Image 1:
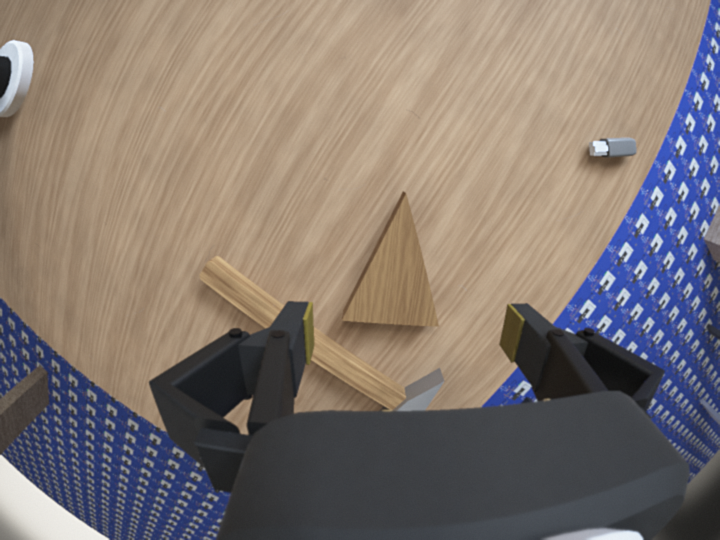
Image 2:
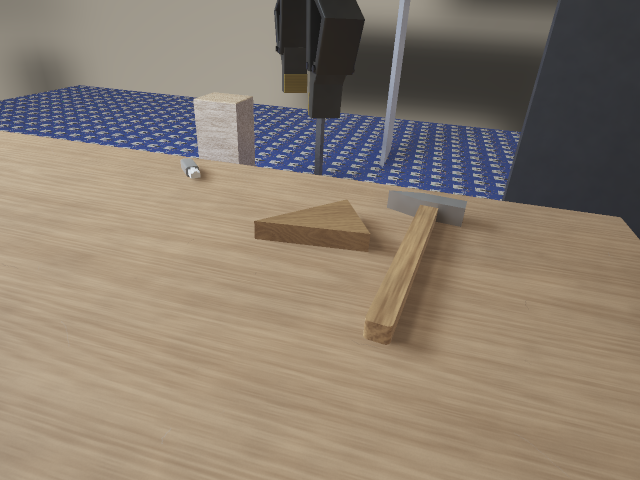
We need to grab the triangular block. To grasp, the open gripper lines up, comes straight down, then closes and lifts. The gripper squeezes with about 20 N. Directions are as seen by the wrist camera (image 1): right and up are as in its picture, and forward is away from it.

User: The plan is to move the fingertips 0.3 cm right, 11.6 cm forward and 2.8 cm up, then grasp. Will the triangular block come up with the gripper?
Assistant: Yes.

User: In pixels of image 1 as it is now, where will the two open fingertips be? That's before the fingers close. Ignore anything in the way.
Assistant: (338, 264) and (446, 266)

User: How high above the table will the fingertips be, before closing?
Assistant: 0.7 cm

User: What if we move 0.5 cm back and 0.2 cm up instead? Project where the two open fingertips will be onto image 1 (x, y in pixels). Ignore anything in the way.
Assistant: (311, 320) and (507, 321)

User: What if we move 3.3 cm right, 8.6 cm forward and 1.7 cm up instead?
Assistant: (379, 278) and (497, 280)

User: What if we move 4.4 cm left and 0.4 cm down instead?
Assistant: (219, 330) and (408, 337)

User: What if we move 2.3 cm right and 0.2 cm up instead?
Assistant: (366, 319) and (545, 317)
